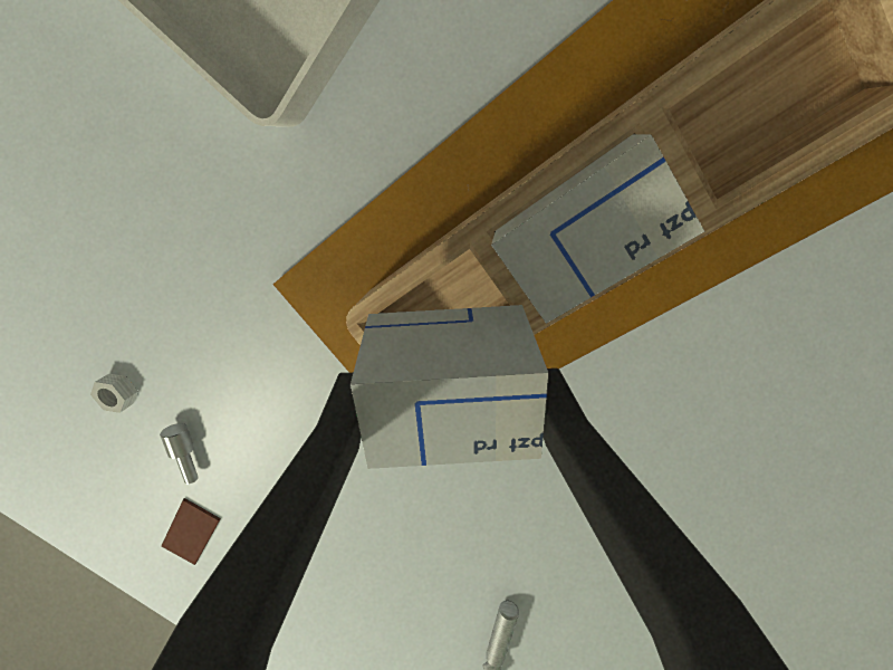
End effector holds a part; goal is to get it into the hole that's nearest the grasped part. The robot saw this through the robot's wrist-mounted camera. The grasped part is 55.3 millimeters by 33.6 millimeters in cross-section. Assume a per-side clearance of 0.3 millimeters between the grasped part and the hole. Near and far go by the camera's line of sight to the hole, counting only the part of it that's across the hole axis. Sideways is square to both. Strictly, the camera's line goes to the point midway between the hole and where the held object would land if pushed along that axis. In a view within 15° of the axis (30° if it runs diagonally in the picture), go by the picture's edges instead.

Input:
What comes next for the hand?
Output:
Swing the part's back end 13° left and 2° to the near side, pivoting on its leading end. Twist it 35° counterclockwise, as seen from its back end. Move the part 7 mm left and 1 mm to the near side. Then slide it straight in.

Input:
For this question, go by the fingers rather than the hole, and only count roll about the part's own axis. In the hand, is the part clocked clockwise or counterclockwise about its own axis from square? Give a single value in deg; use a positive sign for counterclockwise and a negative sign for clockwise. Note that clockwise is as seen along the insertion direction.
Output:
3
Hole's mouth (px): [438, 322]
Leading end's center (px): [447, 348]
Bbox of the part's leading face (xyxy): [368, 304, 522, 388]
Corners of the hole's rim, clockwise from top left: [362, 324], [468, 250], [519, 320], [412, 384]
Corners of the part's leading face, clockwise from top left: [368, 313], [522, 304], [519, 380], [380, 388]
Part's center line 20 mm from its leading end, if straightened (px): [438, 374]
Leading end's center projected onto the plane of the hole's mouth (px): [454, 330]
